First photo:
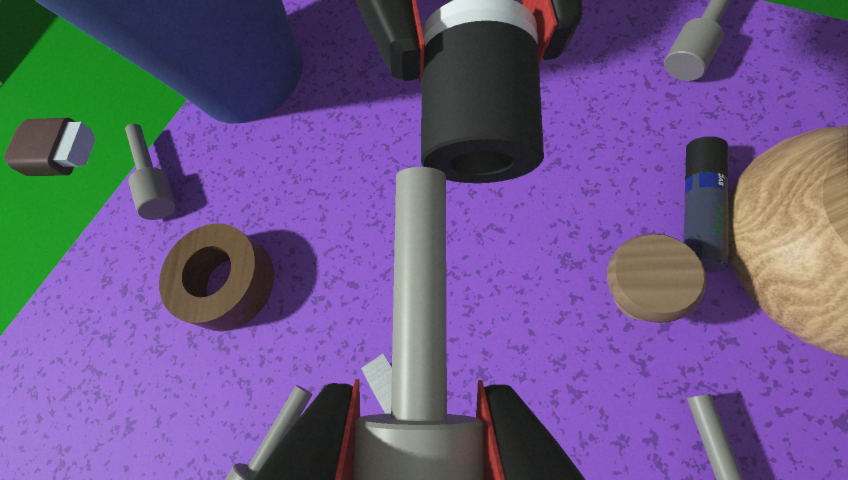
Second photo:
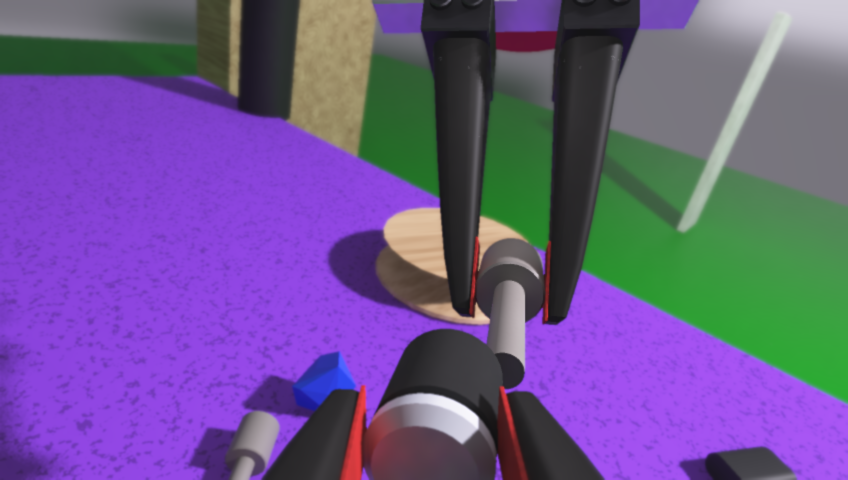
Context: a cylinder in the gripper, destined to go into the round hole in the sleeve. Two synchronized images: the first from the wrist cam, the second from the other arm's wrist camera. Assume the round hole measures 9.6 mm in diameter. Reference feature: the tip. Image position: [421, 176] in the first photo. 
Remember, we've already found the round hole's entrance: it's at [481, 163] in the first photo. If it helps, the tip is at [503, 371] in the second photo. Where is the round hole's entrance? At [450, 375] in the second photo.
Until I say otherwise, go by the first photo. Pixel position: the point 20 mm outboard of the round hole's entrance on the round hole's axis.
[484, 296]
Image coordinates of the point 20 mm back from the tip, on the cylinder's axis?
[419, 312]
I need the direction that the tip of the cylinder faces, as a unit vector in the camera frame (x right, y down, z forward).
[0.01, -0.97, 0.25]
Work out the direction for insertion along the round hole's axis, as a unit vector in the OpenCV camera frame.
[0.01, -0.97, 0.24]
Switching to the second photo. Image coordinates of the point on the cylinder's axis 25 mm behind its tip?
[508, 310]
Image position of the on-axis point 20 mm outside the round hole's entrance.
[463, 324]
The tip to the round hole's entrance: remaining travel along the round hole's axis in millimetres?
2.4 mm
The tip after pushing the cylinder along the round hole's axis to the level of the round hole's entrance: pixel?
[502, 378]
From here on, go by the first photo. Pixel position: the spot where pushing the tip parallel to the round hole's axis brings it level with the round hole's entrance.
[421, 161]
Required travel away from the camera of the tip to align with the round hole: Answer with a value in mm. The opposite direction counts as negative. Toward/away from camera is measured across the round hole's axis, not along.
1.2
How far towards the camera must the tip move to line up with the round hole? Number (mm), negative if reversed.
-1.2
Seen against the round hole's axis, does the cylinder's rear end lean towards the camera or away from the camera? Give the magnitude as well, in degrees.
1 degree towards
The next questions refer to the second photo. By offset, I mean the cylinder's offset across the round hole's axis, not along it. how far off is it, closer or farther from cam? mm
closer, 1.5 mm
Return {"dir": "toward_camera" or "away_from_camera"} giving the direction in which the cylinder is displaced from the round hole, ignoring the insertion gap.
{"dir": "toward_camera"}
